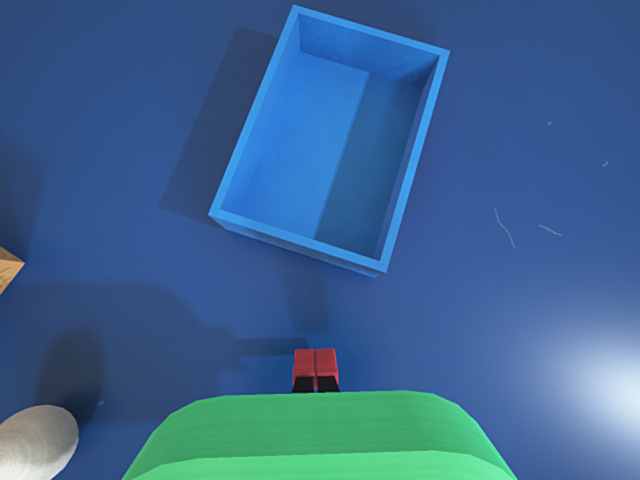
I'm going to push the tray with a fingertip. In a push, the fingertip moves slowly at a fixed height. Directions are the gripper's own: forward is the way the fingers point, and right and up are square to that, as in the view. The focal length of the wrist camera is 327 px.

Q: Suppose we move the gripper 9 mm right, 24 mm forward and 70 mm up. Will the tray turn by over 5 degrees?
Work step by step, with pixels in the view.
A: The push goes from [315, 356] to [329, 203].
In the view, it goes mostly up.
The center of mass is at [333, 146].
The push's line passes through the center of mass.
Pushing up, through the center of mass, slides it with almost no turn.
Answer: No

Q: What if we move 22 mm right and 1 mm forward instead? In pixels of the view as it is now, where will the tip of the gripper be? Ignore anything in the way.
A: [362, 354]

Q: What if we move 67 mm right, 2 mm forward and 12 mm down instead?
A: [453, 372]
